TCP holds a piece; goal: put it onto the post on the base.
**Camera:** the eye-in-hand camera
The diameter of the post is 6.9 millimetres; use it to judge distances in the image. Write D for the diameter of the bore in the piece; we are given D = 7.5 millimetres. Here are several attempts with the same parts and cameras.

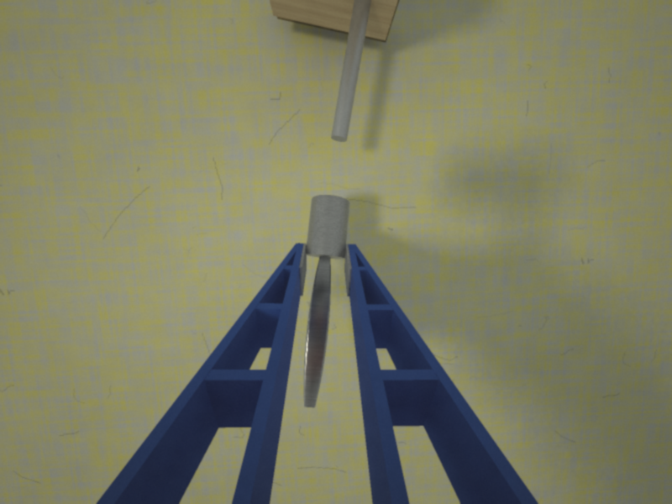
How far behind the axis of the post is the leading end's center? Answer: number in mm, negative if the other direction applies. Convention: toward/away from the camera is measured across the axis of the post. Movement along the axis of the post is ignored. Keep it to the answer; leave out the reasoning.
1

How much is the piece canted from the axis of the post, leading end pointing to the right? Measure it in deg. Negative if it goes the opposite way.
-4
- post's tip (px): [338, 138]

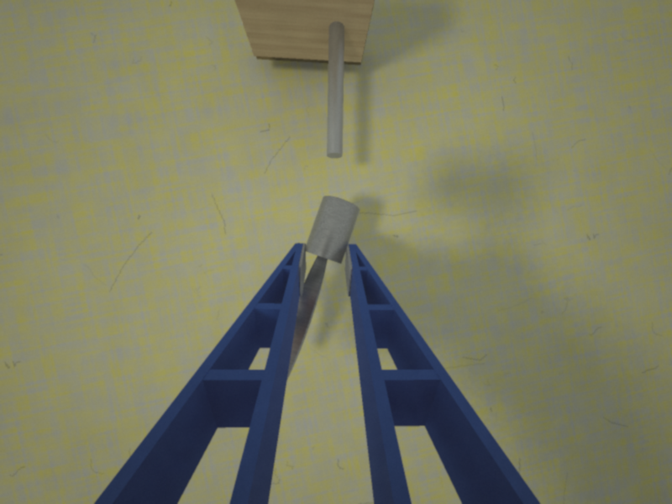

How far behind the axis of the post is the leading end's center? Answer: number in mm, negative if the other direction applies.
-1

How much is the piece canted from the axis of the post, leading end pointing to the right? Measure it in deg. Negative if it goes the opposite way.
18
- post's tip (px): [334, 155]

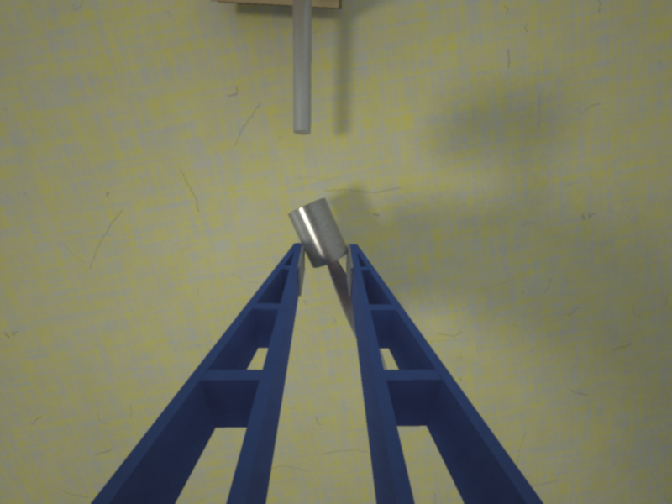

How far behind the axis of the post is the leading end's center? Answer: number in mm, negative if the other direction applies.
0

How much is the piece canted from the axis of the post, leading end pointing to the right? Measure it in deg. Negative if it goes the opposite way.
-25
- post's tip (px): [302, 132]

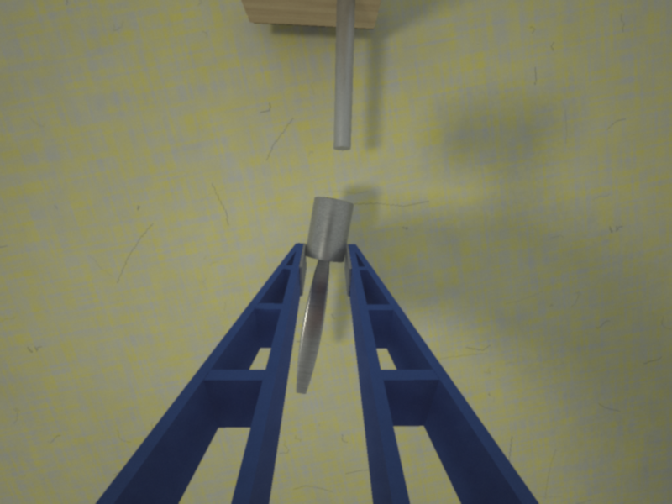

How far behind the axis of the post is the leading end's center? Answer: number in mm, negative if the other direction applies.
3

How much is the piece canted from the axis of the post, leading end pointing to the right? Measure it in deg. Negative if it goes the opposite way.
9
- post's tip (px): [342, 148]

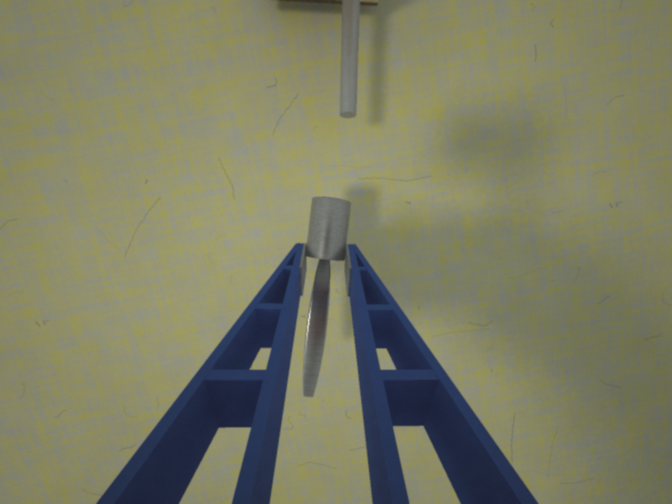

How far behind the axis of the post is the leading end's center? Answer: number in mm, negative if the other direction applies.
0

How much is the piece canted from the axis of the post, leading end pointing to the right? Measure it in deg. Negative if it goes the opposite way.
6
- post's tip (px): [347, 115]

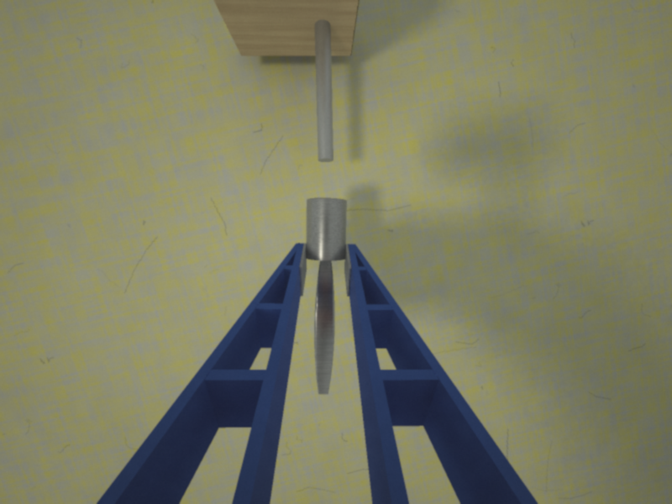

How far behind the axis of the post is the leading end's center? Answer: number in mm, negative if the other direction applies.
-8

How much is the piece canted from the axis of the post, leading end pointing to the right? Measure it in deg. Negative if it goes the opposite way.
2
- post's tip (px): [325, 160]

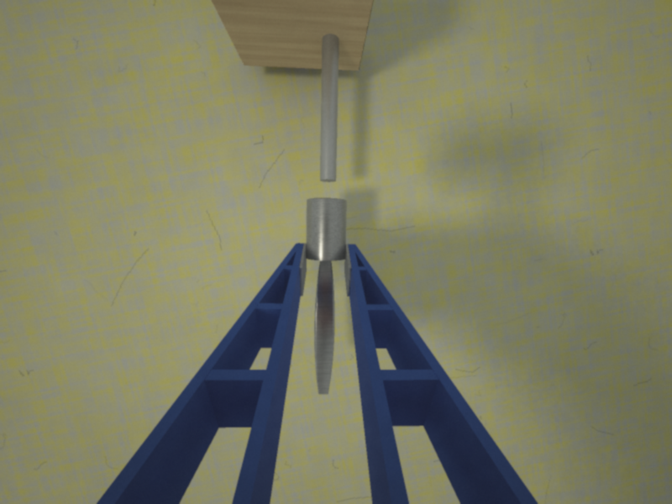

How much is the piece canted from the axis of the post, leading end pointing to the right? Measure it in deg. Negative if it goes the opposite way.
0
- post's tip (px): [328, 180]

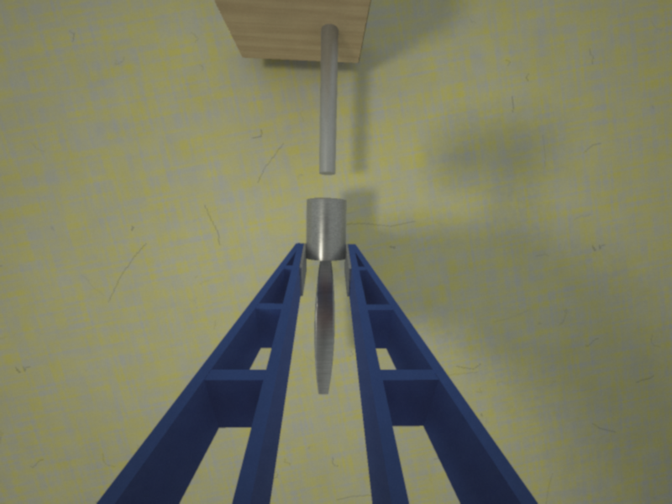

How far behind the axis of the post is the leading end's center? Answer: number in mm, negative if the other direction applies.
0

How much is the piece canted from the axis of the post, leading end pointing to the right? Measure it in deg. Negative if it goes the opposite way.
0
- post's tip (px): [327, 173]
